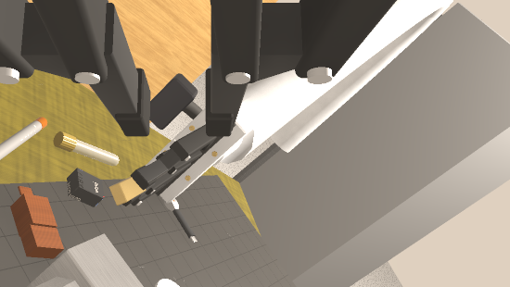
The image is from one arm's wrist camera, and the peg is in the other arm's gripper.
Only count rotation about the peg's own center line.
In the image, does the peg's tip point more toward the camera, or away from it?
toward

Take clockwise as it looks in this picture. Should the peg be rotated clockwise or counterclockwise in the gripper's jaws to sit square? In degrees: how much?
counterclockwise, 20°
